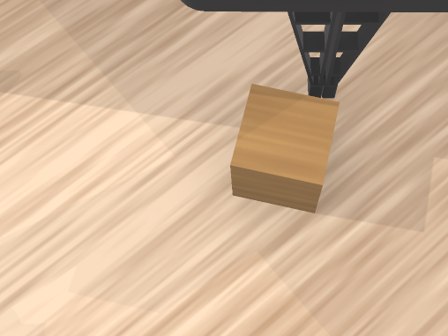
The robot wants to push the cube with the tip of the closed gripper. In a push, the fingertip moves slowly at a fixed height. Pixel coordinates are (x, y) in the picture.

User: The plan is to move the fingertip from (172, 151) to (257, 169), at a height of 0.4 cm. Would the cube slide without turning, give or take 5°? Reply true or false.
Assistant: false
